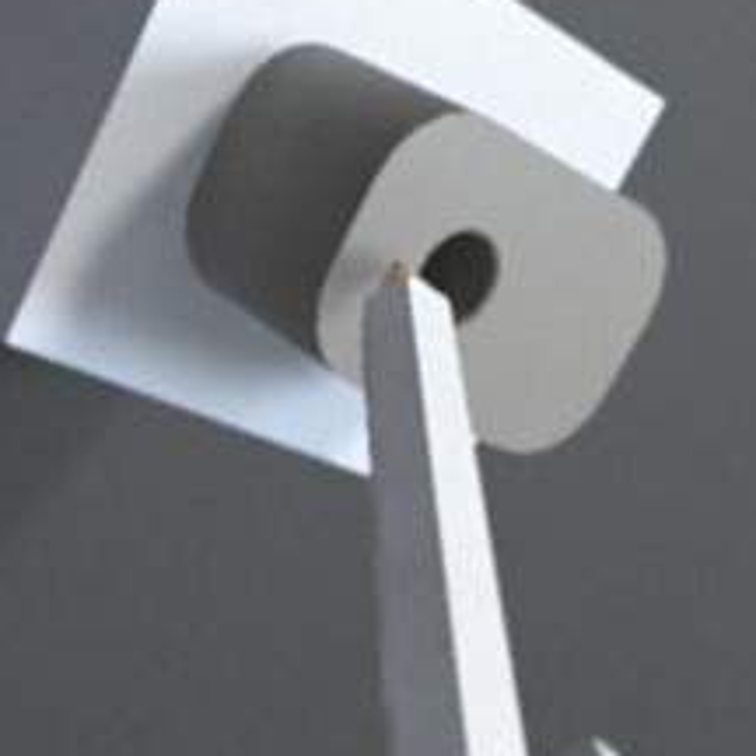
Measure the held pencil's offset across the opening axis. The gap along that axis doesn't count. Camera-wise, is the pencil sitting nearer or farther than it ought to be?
nearer
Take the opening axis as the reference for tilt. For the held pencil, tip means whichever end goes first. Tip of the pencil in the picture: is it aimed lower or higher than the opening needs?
higher
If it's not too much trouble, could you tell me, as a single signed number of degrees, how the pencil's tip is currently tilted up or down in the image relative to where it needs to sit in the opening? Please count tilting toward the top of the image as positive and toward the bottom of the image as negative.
+16°
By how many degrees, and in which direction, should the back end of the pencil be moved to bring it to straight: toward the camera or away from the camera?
29°, away from the camera
